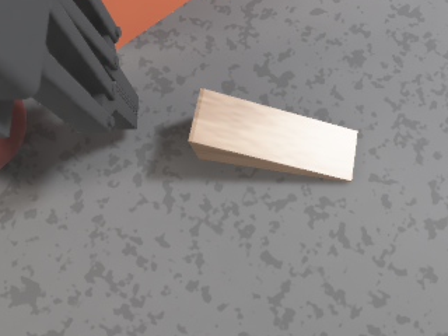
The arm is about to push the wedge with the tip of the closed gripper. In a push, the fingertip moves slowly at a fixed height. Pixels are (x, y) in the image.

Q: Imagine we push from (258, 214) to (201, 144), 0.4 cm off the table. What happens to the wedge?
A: It slides, and turns clockwise by about 25° (seen from above).
